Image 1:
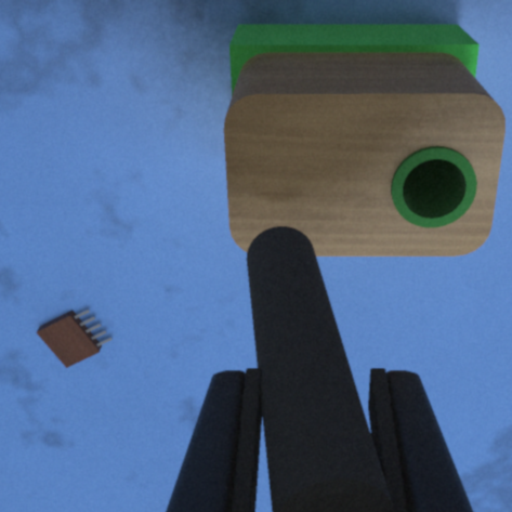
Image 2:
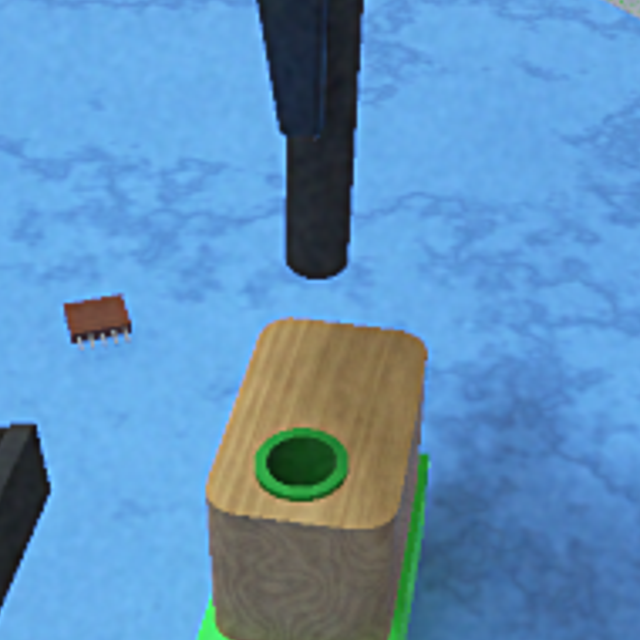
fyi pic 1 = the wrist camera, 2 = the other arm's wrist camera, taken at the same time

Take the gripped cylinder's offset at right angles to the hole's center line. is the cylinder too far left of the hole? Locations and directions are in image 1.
yes

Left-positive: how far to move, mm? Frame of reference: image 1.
-34.6 mm

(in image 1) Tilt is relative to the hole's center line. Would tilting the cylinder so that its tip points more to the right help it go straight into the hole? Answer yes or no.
yes

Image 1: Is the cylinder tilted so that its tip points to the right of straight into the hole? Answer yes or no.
no

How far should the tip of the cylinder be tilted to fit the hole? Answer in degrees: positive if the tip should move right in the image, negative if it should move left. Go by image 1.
+7°
